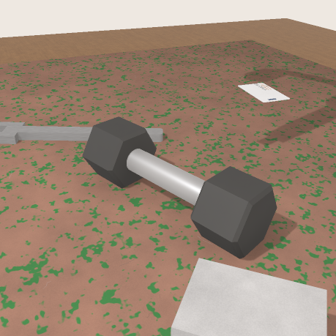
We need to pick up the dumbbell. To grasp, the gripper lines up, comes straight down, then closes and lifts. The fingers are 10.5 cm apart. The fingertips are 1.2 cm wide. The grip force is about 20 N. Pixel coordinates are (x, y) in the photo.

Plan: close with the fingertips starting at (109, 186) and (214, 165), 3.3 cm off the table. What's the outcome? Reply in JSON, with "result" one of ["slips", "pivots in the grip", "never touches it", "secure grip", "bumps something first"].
{"result": "slips"}
